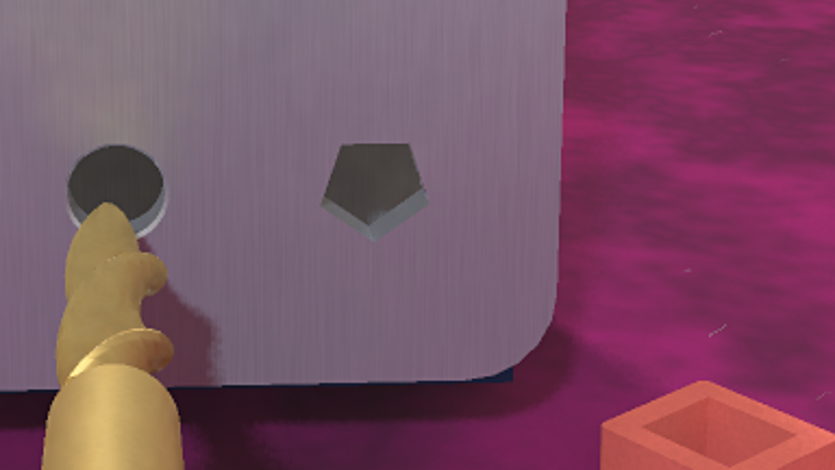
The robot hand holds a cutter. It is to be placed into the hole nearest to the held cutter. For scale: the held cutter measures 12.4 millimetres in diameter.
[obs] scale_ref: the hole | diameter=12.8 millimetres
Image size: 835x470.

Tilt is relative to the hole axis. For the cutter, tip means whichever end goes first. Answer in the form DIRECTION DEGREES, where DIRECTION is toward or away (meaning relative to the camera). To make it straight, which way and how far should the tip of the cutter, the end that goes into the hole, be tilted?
toward 8
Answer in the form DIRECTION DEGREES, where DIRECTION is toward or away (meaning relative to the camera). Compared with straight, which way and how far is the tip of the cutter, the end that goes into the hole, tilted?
away 8
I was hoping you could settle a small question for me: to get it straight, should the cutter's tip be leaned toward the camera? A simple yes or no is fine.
Yes
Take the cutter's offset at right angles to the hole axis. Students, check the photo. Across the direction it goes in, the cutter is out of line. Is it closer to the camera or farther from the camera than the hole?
Farther
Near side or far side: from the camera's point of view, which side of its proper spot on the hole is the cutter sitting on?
Far side
